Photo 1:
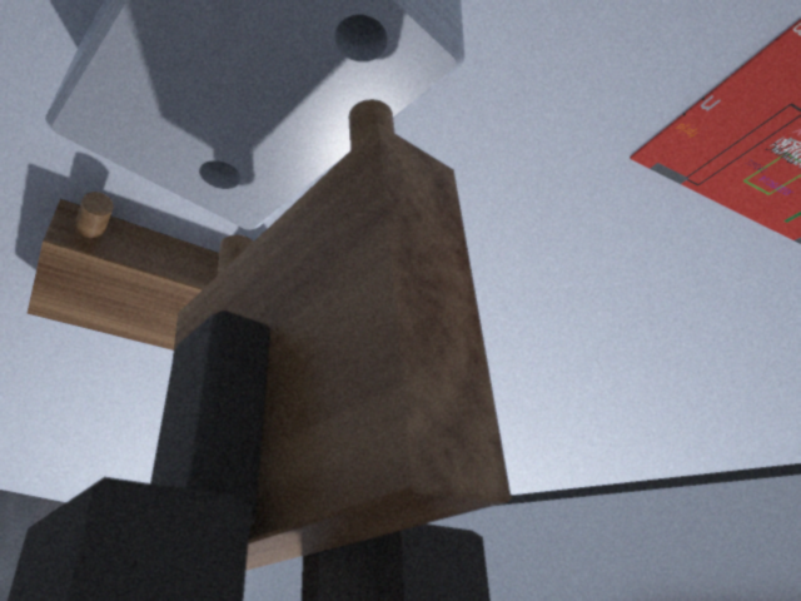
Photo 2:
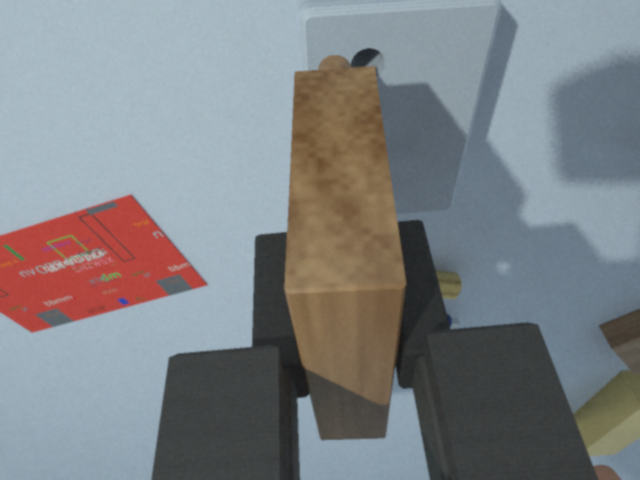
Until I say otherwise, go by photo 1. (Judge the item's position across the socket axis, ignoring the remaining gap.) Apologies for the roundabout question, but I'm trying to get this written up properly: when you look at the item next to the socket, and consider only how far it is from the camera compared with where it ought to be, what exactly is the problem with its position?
It's too far from the camera
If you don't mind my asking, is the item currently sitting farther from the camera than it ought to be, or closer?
farther
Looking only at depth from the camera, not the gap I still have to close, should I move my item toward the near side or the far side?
Toward the near side.
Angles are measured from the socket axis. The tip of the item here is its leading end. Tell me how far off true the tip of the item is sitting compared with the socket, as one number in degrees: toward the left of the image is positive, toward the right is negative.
6°
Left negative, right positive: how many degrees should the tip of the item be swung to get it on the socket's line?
6°
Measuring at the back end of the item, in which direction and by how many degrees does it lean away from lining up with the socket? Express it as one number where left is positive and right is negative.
-6°
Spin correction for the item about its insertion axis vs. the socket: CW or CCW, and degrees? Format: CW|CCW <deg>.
CW 3
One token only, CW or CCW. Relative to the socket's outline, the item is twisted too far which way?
CCW
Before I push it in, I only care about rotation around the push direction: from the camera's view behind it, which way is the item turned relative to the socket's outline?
Counterclockwise
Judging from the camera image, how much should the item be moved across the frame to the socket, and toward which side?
4.3 mm toward the left
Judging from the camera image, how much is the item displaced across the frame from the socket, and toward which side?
4.3 mm toward the right
